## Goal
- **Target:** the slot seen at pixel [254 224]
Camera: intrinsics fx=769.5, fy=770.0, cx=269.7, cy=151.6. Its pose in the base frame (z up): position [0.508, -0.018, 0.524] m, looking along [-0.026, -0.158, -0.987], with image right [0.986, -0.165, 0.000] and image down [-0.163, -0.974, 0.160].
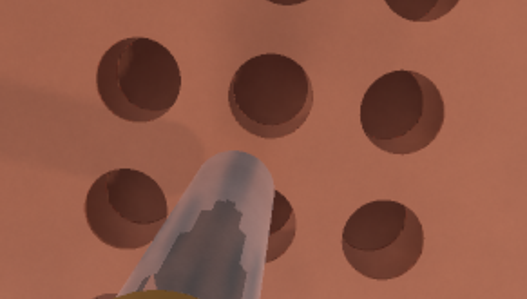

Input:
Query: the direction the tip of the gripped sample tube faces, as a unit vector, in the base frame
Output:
[0.04, 0.01, -1.00]

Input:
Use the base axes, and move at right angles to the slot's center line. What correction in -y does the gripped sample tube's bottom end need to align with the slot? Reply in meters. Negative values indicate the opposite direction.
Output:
+0.0158

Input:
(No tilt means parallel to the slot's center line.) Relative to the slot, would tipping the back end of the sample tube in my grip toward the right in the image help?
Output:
Yes

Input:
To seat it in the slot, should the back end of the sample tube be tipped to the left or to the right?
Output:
right

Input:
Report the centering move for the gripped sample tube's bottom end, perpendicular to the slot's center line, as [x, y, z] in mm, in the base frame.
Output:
[2.7, -15.8, 0.0]

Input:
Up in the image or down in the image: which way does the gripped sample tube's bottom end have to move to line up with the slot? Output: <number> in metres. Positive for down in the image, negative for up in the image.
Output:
+0.0152

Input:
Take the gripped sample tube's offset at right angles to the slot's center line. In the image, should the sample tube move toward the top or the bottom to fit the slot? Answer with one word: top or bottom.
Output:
bottom

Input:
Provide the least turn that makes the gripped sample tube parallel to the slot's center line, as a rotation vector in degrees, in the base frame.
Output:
[0, 2, 0]

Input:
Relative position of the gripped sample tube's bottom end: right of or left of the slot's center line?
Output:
Left

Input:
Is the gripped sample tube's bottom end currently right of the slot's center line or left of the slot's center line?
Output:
Left

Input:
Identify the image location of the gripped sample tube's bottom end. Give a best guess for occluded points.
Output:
(234, 189)

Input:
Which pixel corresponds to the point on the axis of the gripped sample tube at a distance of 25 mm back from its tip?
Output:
(225, 212)

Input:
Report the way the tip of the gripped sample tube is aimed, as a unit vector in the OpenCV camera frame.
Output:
[0.04, -0.17, 0.98]

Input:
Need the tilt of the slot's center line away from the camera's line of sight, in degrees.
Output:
15°

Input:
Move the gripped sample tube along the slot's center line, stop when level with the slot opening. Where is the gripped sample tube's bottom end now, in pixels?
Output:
(237, 176)

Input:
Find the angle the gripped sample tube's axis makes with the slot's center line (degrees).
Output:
2°
